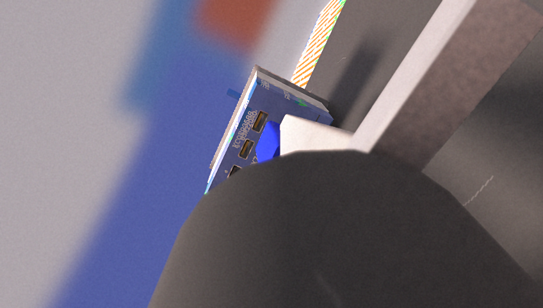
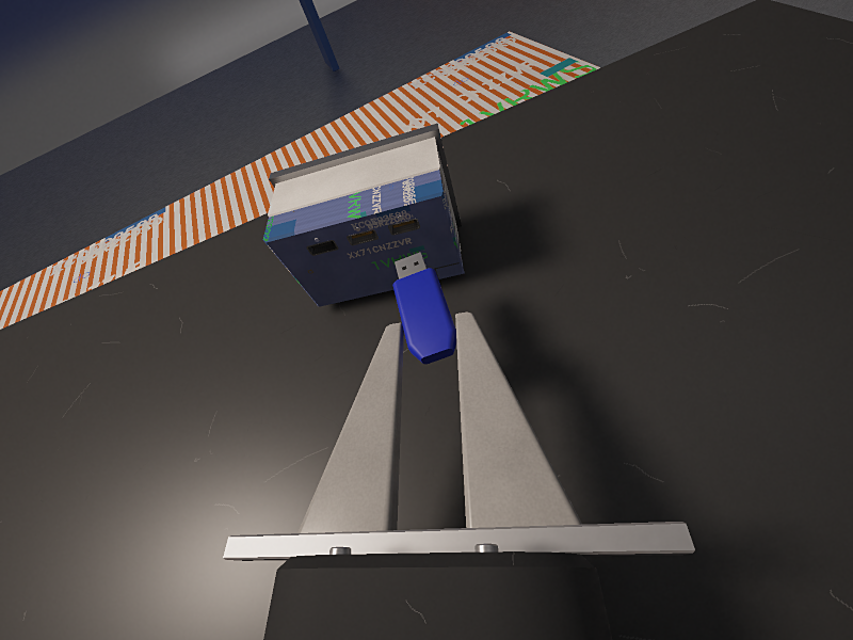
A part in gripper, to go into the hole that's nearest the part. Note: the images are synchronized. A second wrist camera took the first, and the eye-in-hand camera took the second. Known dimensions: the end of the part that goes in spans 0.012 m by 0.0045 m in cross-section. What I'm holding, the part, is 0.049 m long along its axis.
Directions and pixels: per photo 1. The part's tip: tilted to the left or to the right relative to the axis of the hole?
Left
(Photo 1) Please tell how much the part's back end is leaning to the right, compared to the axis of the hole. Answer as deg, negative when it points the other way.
+4
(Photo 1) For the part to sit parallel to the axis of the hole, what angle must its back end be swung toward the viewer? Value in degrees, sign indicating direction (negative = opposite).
-8
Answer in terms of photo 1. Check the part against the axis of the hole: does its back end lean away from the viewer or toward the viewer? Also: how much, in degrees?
Toward, 8 degrees
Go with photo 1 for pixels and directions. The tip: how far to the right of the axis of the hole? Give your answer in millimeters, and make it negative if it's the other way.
+4
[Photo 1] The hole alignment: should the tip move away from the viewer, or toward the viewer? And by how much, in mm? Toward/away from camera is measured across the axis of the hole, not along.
Toward, 2 mm
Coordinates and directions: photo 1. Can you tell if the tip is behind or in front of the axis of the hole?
Behind
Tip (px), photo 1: [266, 133]
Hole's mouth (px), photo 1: [259, 121]
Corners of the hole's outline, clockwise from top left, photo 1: [260, 110], [268, 114], [259, 132], [251, 128]
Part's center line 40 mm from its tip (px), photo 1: [275, 153]
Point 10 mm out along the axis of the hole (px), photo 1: [259, 127]
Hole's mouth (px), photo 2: [404, 226]
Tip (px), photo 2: [409, 260]
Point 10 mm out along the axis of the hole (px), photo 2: [405, 242]
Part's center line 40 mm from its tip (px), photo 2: [431, 335]
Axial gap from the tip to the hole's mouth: 17 mm
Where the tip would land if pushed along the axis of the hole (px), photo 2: [407, 233]
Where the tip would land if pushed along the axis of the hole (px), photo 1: [265, 124]
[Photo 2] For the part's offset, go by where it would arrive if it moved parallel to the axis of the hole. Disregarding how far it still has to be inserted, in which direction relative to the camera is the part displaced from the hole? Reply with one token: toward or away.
away
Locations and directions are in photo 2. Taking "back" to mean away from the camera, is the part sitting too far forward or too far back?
too far back
